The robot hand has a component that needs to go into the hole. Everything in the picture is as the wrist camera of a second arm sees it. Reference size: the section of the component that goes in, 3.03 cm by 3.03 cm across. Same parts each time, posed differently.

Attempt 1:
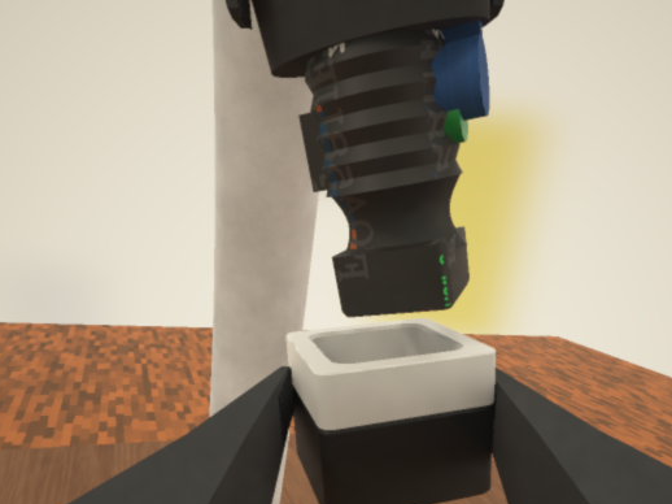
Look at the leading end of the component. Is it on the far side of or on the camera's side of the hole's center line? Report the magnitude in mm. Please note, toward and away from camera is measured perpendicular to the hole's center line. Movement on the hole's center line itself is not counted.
far side, 4.2 mm

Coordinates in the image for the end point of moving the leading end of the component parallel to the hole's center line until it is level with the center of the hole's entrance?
(409, 336)

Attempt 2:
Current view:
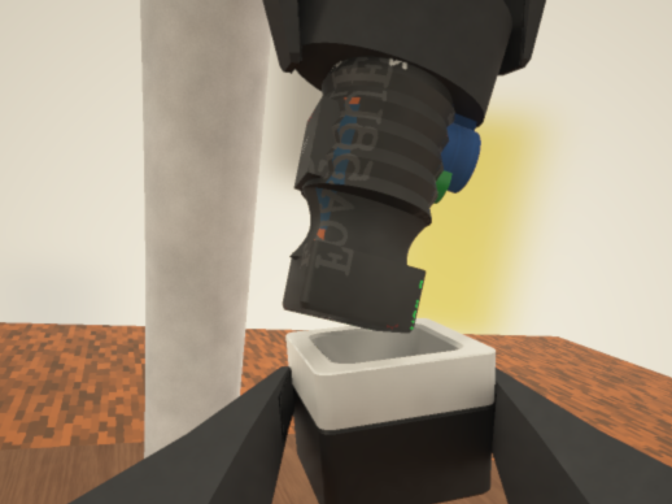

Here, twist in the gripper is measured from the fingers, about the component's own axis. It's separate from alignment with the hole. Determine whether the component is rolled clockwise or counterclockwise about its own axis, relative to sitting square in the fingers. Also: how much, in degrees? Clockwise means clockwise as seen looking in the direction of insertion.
counterclockwise, 2°

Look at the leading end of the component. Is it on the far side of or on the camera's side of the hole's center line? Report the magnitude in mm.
camera's side, 3.6 mm

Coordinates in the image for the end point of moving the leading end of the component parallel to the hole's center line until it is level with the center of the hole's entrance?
(344, 345)

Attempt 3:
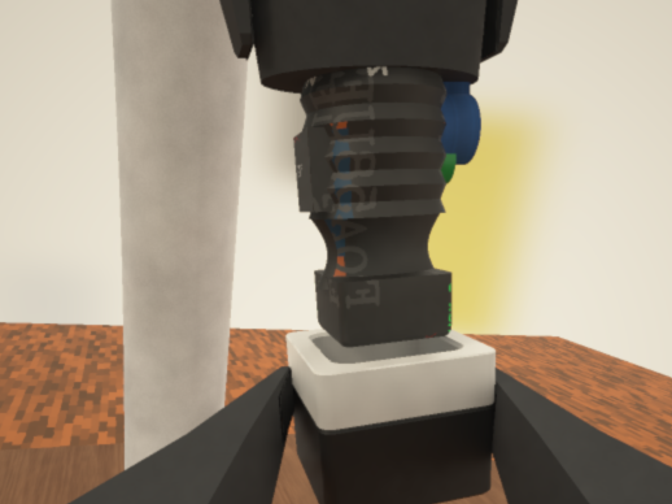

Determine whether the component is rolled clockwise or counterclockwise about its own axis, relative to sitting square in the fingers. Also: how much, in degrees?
0°

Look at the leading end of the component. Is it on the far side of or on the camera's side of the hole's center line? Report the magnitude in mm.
0.0 mm

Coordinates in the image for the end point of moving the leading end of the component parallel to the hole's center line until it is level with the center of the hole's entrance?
(381, 340)
